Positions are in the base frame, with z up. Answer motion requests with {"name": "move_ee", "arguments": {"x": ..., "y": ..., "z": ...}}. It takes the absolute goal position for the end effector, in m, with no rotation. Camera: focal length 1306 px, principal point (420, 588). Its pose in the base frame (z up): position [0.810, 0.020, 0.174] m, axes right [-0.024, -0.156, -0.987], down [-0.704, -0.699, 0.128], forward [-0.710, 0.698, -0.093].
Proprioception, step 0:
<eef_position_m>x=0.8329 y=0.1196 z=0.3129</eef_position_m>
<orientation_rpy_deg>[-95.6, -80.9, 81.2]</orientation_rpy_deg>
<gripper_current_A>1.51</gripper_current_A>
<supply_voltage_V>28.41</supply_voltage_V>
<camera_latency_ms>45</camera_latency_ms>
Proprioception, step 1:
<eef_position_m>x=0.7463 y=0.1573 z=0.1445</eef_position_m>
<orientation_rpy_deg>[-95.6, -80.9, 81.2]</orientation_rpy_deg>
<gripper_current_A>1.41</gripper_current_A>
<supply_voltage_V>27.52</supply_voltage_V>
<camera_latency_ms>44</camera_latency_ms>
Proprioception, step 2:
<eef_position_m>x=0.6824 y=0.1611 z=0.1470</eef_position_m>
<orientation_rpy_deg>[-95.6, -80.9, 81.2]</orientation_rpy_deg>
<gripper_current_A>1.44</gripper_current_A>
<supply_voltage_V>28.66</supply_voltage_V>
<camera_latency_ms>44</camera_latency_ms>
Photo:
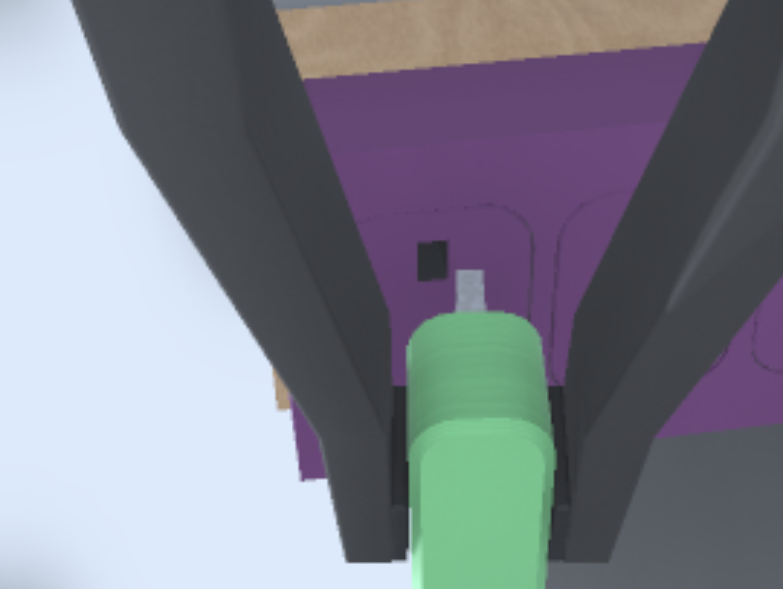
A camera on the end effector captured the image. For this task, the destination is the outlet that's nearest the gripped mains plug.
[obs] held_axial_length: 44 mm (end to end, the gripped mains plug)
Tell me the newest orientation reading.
[-95.6, -80.9, 81.2]

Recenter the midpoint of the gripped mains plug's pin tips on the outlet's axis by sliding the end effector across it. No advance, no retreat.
{"name": "move_ee", "arguments": {"x": 0.6848, "y": 0.1610, "z": 0.1520}}
